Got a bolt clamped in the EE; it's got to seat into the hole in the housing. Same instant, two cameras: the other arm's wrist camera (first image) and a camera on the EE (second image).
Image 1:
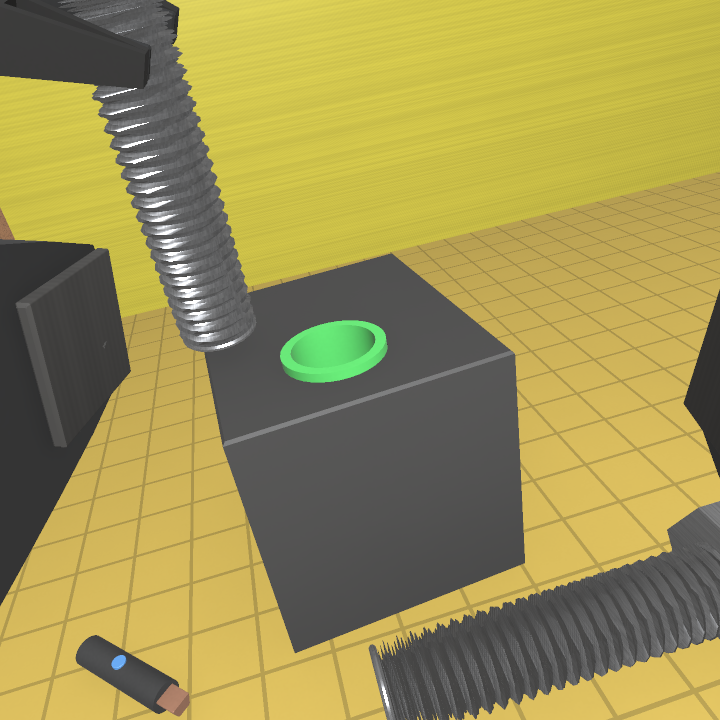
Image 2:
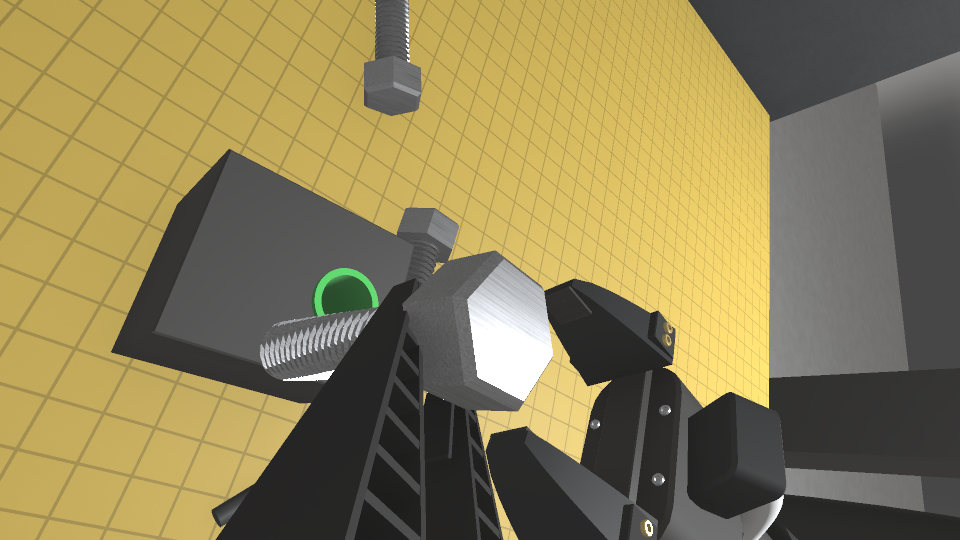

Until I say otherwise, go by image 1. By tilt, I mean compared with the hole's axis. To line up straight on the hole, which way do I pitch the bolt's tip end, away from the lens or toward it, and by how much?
Toward the lens, 7°
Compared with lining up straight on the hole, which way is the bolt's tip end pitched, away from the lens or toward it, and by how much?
Away from the lens, 7°
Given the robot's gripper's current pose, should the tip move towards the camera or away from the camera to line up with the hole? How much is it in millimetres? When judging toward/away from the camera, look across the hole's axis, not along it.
16.4 mm towards
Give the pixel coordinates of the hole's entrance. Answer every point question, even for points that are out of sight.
(332,345)
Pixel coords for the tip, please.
(220,331)
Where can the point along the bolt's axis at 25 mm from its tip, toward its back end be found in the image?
(191,244)
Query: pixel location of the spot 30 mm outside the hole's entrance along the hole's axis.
(307,227)
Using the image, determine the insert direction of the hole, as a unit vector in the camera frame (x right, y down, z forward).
[0.17, 0.86, 0.49]
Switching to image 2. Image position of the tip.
(286,350)
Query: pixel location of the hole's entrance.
(347,302)
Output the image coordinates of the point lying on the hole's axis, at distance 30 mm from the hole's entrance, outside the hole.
(391,288)
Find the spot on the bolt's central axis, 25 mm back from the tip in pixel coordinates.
(328,347)
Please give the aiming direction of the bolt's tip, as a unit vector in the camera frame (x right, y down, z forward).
[-0.75, 0.13, 0.65]
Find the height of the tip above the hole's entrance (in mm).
3.7
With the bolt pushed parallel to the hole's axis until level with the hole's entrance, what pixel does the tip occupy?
(281,351)
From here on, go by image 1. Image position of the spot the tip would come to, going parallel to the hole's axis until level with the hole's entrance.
(224,344)
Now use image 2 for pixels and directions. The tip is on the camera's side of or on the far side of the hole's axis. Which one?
camera's side
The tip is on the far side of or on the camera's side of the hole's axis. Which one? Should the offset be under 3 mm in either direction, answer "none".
camera's side
